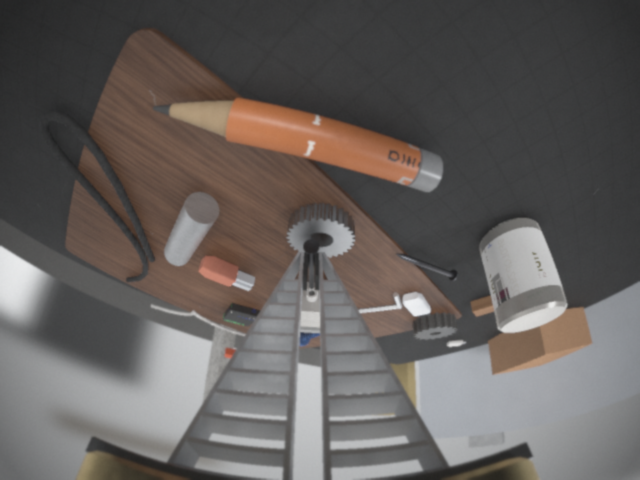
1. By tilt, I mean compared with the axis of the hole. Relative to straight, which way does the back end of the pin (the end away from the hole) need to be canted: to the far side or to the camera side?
Far side
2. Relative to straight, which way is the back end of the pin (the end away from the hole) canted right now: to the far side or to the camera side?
Camera side
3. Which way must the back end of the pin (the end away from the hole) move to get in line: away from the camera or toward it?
Away from the camera
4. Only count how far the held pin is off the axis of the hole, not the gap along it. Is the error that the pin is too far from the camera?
Yes
